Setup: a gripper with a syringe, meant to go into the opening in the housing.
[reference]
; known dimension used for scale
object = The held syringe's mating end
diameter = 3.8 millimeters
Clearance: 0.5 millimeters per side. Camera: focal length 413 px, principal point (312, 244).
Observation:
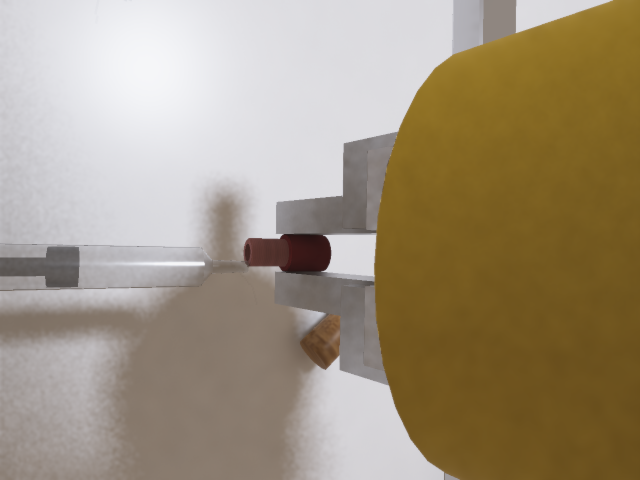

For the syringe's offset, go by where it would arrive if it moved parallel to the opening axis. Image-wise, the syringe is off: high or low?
Low
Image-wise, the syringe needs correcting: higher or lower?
Higher
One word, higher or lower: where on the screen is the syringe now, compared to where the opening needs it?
lower
